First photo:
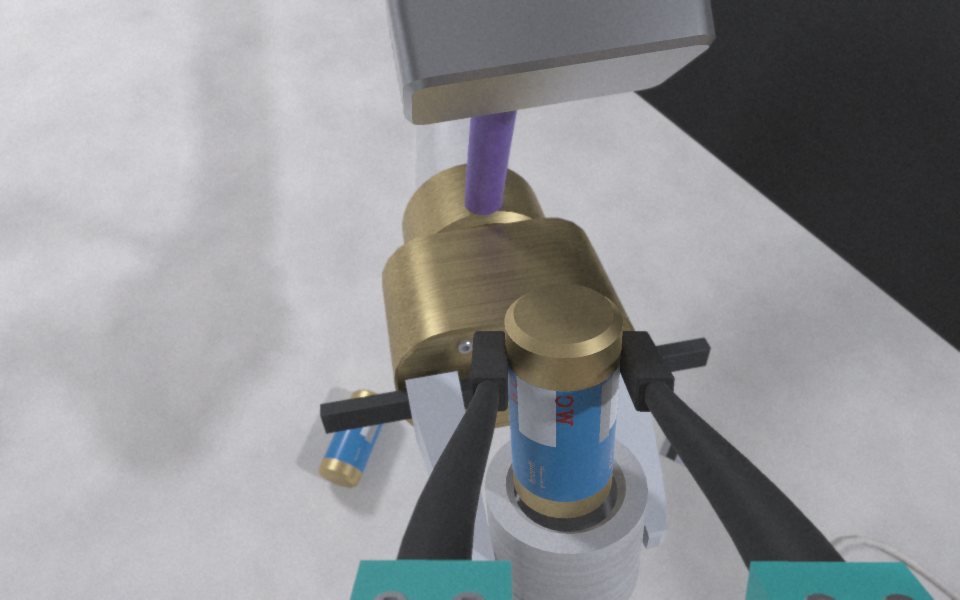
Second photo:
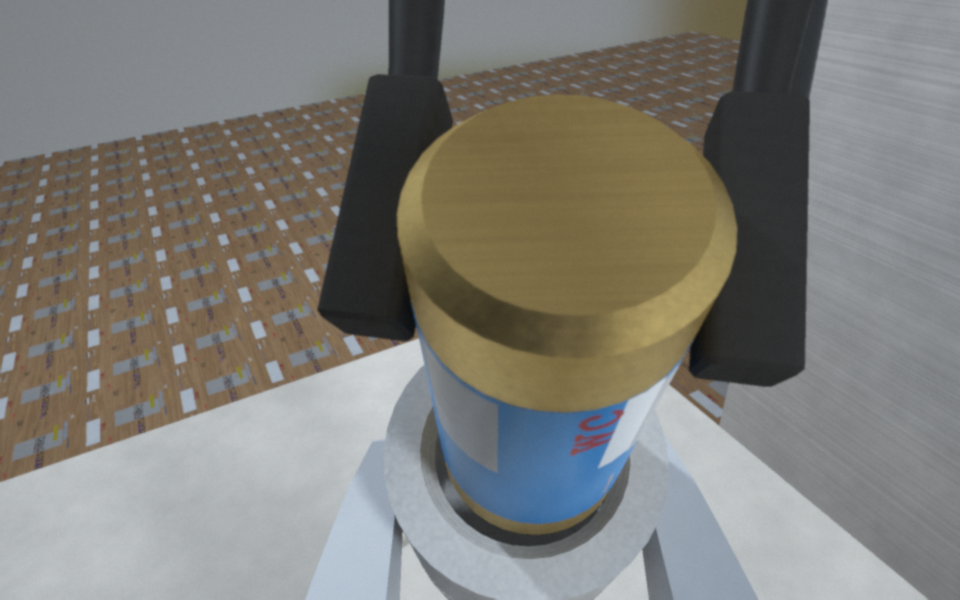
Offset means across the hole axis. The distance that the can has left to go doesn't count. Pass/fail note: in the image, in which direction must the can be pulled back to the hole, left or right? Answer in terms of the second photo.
Left
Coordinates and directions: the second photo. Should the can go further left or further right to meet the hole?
left
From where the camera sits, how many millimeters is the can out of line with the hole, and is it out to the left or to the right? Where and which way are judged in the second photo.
1 mm, to the right
